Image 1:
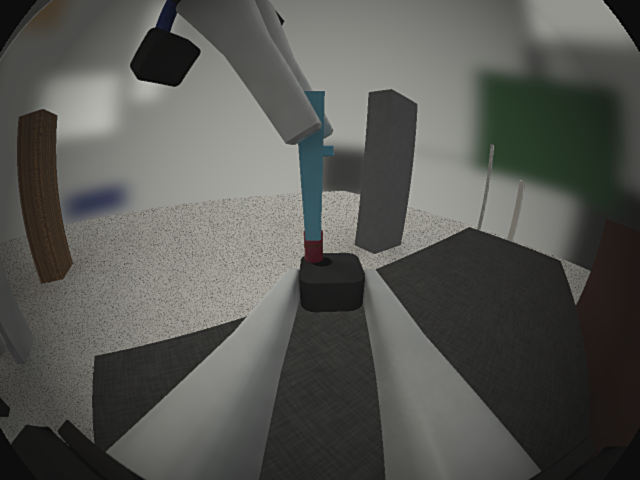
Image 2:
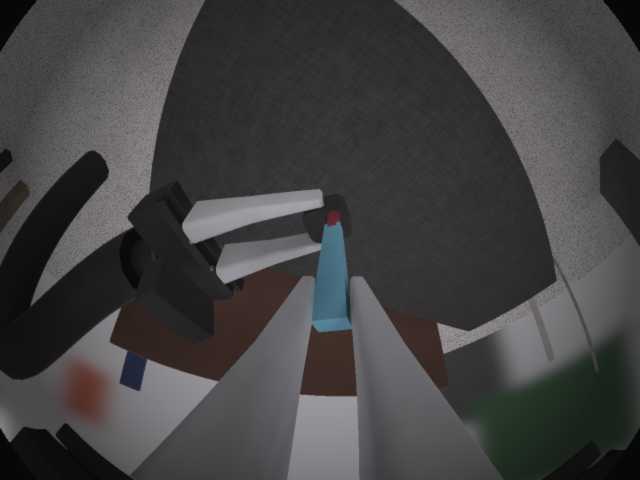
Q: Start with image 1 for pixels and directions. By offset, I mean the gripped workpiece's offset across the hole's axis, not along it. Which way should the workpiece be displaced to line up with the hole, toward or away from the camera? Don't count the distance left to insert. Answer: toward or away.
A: toward

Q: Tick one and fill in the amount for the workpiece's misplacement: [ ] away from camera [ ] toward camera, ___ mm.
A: Away from camera, 1.4 mm

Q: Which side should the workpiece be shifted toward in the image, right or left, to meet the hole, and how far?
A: Right, 4.2 mm

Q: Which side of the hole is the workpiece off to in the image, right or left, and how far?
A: Left, 4.2 mm

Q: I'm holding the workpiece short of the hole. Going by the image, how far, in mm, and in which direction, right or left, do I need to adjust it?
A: 4.2 mm, right
